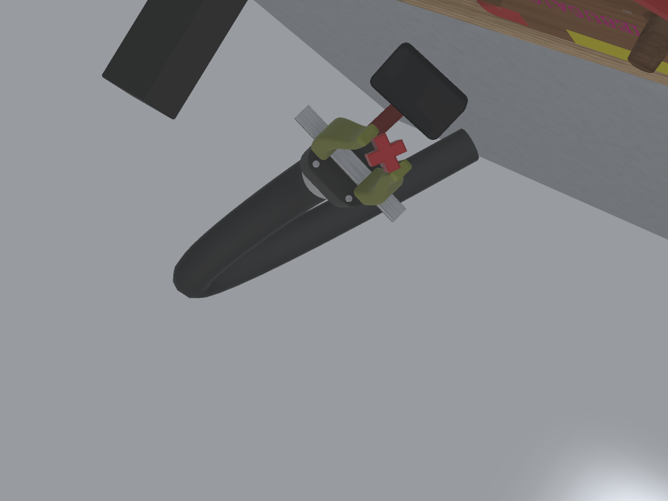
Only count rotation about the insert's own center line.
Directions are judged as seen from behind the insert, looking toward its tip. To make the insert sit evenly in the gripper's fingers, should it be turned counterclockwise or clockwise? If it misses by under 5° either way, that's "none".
clockwise

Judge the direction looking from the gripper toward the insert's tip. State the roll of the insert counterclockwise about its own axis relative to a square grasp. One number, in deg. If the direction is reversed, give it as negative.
19.2
